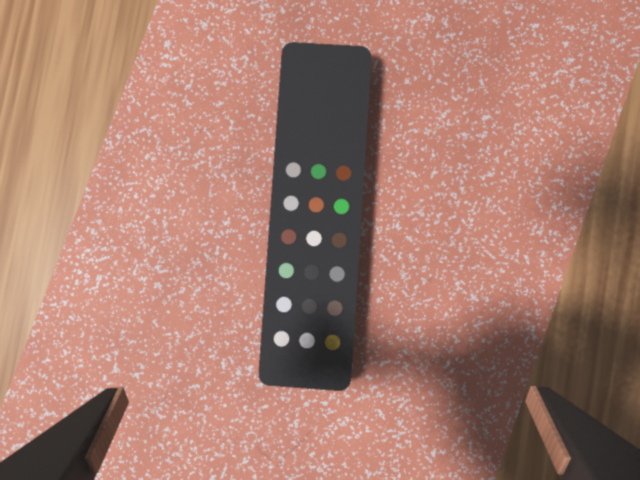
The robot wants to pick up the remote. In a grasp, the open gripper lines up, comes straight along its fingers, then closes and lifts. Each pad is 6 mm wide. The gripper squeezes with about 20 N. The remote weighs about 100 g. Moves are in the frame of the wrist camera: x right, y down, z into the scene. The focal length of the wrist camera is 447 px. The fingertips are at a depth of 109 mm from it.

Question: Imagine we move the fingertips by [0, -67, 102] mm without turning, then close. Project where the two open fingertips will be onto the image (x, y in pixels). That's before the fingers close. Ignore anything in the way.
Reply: [219, 178] and [426, 175]

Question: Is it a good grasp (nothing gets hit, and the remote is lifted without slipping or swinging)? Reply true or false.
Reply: false

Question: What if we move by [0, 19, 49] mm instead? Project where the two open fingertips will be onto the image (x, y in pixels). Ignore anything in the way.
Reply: [185, 398] and [461, 398]
